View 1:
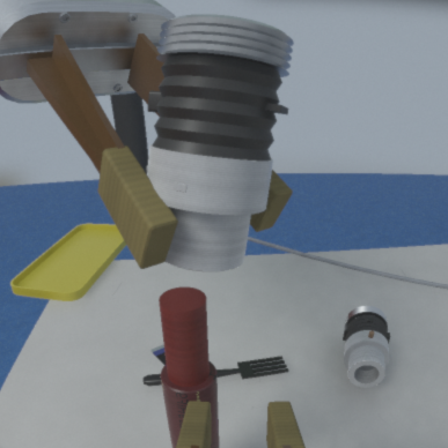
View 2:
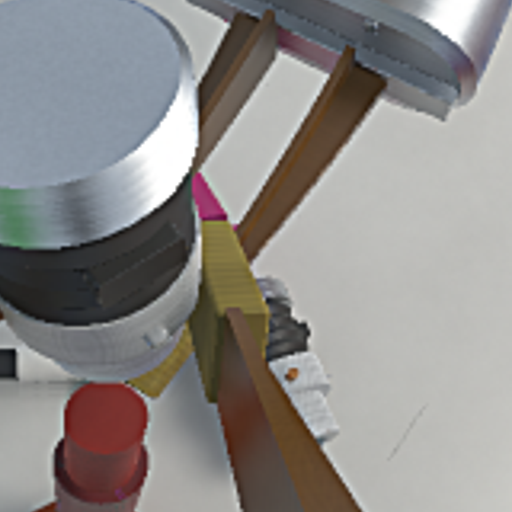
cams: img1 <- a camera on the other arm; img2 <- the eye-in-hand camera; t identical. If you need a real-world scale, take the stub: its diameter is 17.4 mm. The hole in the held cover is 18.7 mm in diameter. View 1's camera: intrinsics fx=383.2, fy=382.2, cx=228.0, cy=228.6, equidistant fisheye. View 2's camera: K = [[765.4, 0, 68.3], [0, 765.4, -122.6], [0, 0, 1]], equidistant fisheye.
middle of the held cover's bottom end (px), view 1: x=199, y=254
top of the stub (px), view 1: x=182, y=298
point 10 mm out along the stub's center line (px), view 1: x=180, y=274
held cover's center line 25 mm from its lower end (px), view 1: x=208, y=175
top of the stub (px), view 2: x=106, y=416
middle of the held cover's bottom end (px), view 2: x=111, y=318
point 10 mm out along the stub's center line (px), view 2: x=107, y=400
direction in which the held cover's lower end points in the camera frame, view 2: [0.17, 0.85, 0.49]
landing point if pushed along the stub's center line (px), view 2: x=107, y=362
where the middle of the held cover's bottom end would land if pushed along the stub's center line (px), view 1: x=202, y=314

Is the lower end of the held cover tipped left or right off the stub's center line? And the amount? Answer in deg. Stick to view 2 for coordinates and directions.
9° right

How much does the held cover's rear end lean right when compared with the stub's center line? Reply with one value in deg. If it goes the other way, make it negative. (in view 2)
-9

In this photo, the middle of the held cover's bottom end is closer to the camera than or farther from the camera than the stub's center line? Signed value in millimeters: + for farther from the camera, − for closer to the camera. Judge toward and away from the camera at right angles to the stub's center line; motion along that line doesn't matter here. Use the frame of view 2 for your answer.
+12.8

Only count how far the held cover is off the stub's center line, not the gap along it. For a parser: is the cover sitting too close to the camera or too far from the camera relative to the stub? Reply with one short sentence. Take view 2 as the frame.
It is too far from the camera.

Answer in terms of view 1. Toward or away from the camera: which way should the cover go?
Away from the camera
